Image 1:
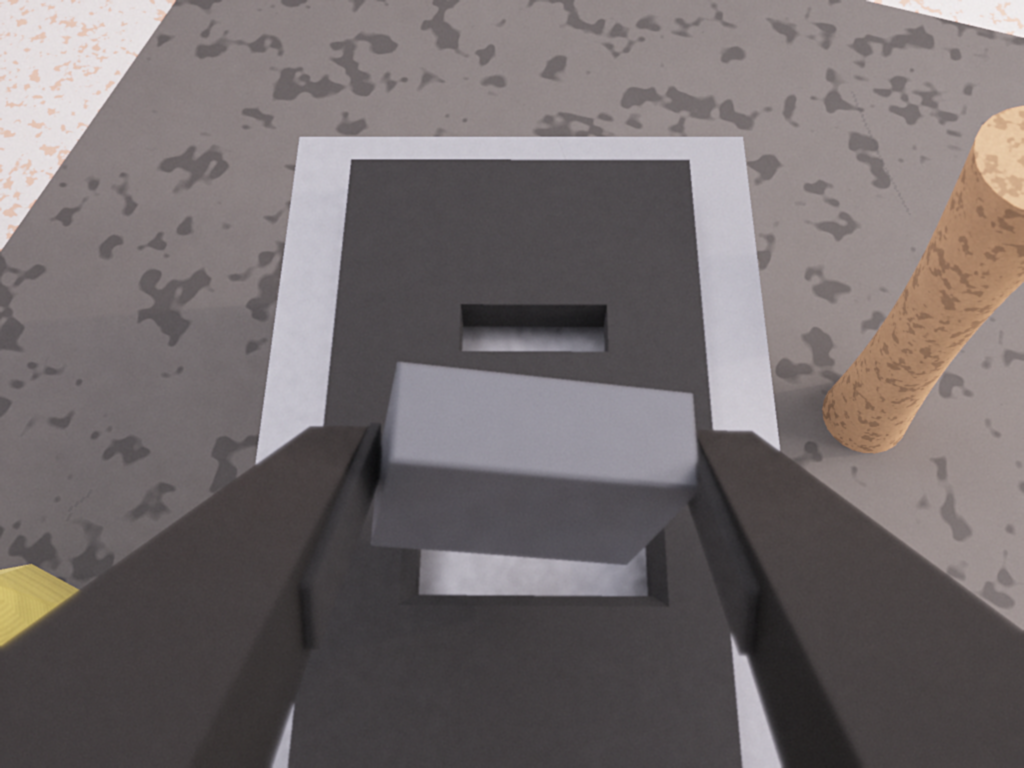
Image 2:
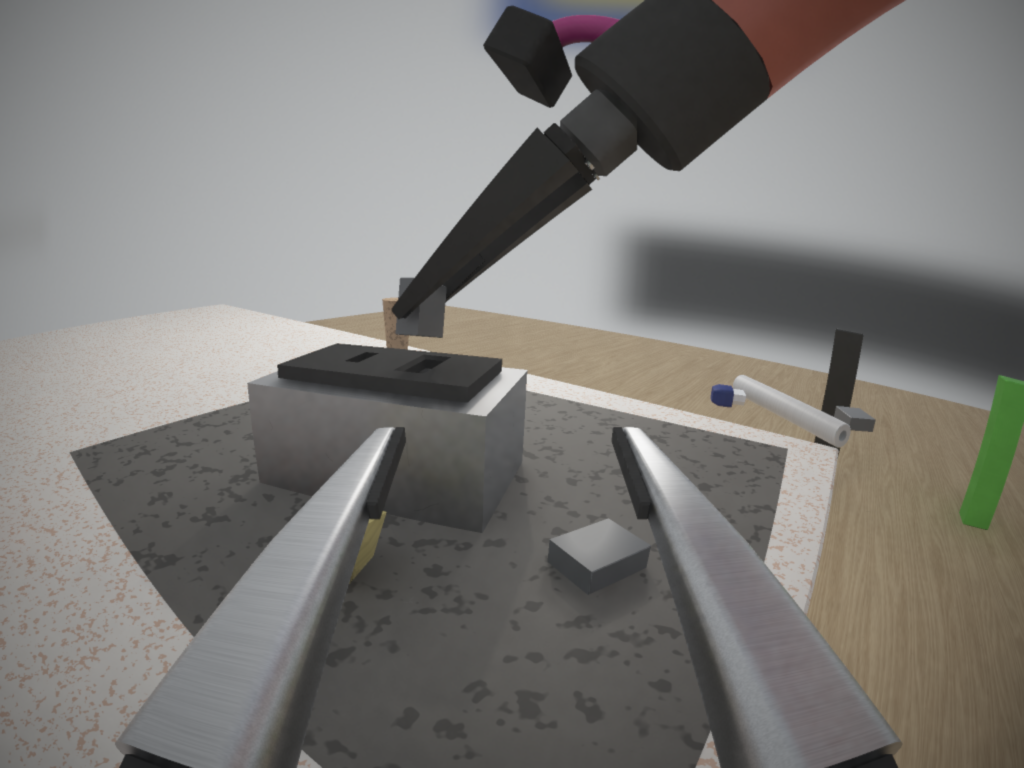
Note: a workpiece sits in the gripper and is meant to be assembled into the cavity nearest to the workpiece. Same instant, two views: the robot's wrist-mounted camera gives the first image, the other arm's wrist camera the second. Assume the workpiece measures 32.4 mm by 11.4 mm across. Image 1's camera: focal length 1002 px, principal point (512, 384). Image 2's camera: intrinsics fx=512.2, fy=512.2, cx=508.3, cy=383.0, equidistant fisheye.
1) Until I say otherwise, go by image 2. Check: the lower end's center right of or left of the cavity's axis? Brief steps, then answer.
Lower end at (420, 336), cavity at (423, 363)
Gap along the axis ≈ 14.5 mm
Pushed straight in, it lands at (420, 365)
Its miss has a component of 3.5 px left
Scale that way ≈ 1.99 px/mm
Offset = 3.5 / 1.99 = 1.8 mm
So: left
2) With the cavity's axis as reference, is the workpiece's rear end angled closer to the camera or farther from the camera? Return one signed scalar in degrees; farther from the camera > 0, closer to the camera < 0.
11
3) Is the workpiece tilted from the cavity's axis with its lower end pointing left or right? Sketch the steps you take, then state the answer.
Lower end at (420, 336)
10 mm back along its center line: (421, 316)
If it were straight, that would be at (420, 316)
The difference has a component of 1.3 px right
At about 2.04 px/mm, that's 1.3 / 2.04 = 0.6 mm
Its rear end leans asin(0.6 / 10) = 3° that way, so its lower end points left
So: left
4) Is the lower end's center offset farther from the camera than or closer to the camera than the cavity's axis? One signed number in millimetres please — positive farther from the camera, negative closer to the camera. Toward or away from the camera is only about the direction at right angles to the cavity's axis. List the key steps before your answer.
Image 2: lower end at (420, 336), cavity at (423, 363)
Image 1: lower end at (501, 513), cavity at (533, 549)
Let g be the gap along the axis, d the offset away from image 2's camera, and s the offset to the right in image 2
s ≈ -1.8 mm
In image 2 it looks 13.2 mm out along the axis: 0.97 g + 0.24 d = 13.2
In image 1 it looks -4.1 mm across the axis (right is positive): 0.91 d + 0.42 s = -4.1
Solving: g = 14.5 mm, d = -3.7 mm
So: -3.7
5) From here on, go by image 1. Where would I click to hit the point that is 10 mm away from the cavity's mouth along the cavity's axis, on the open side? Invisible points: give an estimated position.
(534, 526)
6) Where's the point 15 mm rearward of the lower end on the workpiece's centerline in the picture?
(526, 468)
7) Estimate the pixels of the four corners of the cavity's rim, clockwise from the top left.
(418, 507), (649, 509), (653, 592), (413, 590)
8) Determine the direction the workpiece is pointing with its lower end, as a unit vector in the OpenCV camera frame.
[-0.19, 0.46, 0.87]
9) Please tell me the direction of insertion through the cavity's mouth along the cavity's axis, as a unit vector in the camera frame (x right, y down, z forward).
[0.01, 0.45, 0.89]
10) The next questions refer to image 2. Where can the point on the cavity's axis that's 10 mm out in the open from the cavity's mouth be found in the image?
(423, 343)
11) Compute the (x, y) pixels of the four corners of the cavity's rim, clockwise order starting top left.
(398, 369), (425, 355), (446, 357), (421, 372)
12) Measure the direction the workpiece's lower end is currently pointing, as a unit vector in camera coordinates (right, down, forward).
[-0.07, 0.99, 0.07]
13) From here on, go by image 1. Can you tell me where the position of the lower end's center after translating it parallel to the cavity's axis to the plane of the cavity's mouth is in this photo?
(504, 548)
